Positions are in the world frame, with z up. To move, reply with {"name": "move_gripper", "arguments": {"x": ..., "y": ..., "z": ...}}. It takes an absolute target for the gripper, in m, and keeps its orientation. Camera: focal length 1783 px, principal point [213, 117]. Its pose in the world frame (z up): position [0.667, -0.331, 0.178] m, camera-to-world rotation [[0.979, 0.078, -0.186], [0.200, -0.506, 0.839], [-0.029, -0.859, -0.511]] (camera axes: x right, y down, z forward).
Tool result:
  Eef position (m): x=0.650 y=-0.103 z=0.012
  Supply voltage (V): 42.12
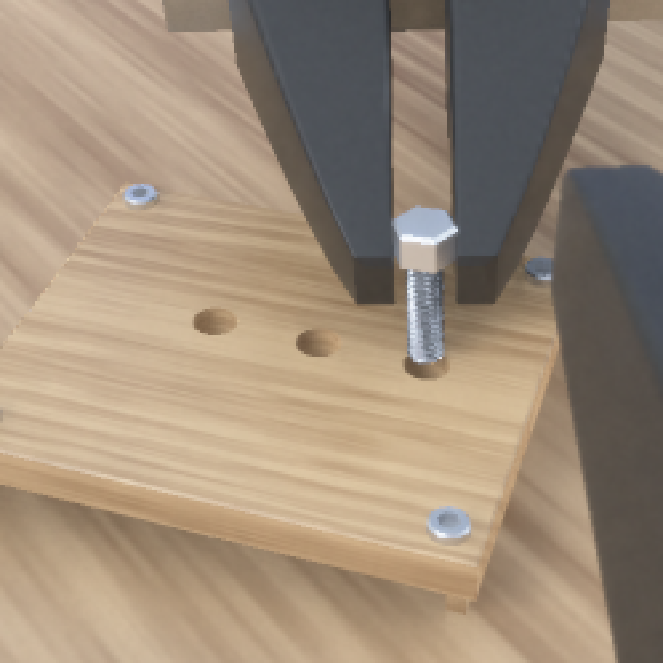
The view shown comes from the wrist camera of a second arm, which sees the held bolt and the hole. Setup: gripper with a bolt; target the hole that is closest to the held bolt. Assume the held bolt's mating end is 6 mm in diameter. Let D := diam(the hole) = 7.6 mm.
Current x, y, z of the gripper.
x=0.650 y=-0.103 z=0.012
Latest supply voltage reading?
42.12 V
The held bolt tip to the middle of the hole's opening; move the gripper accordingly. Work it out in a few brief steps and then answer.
Now at x=0.650 y=-0.103 z=0.012
Move by x=0.000 y=-0.003 z=0.000
x: 0.650 + 0.000 = 0.650
y: -0.103 - 0.003 = -0.106
z: 0.012 + 0.000 = 0.012
=> {"name": "move_gripper", "arguments": {"x": 0.650, "y": -0.106, "z": 0.012}}
